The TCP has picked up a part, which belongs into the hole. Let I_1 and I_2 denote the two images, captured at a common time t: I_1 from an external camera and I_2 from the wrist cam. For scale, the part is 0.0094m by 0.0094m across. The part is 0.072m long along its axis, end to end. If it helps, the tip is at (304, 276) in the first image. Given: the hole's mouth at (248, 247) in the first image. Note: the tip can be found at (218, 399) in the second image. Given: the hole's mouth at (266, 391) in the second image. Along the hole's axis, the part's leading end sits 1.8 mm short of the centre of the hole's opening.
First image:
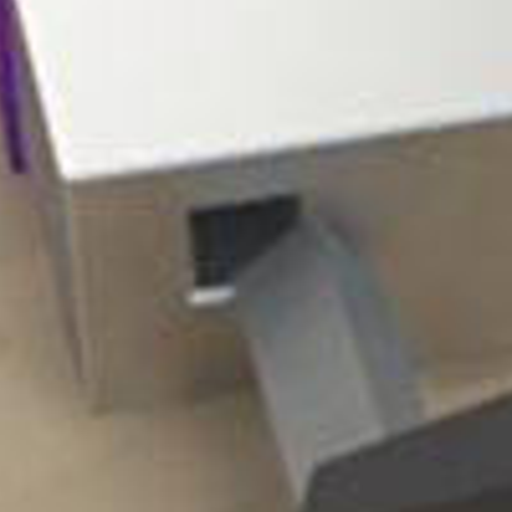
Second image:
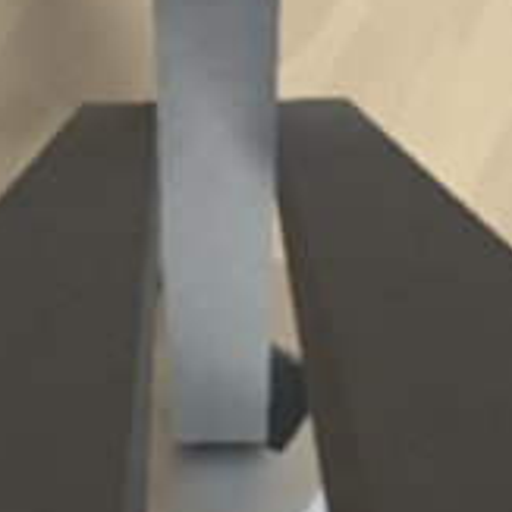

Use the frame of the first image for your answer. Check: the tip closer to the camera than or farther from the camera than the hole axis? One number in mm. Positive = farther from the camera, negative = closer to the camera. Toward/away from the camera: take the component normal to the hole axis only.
+4
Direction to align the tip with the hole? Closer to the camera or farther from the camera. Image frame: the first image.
closer
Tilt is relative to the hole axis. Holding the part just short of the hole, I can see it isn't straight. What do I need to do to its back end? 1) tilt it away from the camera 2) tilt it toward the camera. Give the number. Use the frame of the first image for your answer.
1
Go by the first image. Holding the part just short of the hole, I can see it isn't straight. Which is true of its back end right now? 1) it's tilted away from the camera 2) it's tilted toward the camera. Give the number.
2
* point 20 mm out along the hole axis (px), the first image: (293, 402)
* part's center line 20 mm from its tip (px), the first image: (350, 419)
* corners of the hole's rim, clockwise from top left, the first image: (190, 213), (301, 196), (305, 279), (196, 297)
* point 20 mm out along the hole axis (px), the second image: (256, 267)
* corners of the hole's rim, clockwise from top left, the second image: (253, 336), (330, 378), (280, 449), (200, 403)
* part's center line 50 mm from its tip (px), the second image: (215, 57)
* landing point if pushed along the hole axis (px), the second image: (219, 409)
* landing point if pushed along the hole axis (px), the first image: (299, 263)
